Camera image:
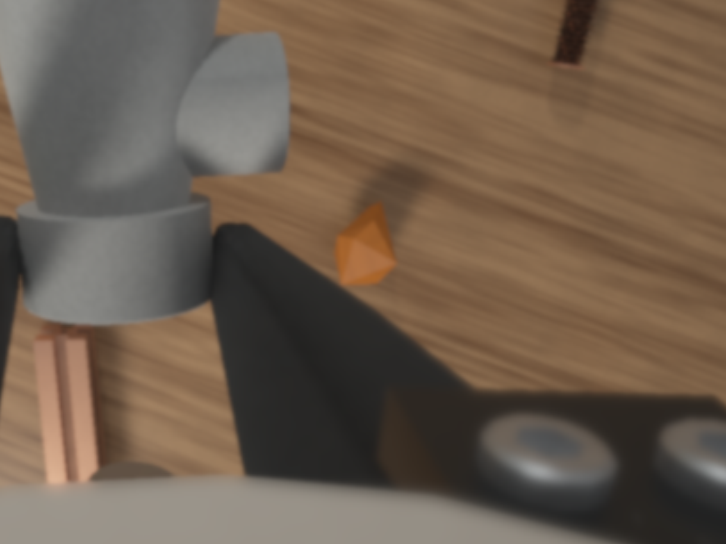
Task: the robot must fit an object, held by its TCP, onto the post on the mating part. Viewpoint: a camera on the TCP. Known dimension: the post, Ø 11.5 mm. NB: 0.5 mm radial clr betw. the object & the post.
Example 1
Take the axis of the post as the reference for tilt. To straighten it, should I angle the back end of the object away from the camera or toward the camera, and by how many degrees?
Toward the camera, 8 degrees

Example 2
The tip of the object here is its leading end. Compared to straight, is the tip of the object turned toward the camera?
Yes
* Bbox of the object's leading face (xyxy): [23, 275, 214, 325]
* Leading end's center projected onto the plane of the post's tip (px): (112, 442)
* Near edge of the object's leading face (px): (114, 324)
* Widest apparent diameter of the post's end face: 96 px
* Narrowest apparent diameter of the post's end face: 55 px
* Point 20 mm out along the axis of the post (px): (142, 334)
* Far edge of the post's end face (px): (135, 461)

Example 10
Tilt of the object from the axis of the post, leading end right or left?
Right

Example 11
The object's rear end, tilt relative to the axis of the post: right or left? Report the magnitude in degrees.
Left, 5 degrees
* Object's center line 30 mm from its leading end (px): (105, 49)

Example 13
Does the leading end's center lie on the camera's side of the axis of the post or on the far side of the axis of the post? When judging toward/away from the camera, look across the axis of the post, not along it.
Far side
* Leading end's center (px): (118, 297)
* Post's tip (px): (134, 487)
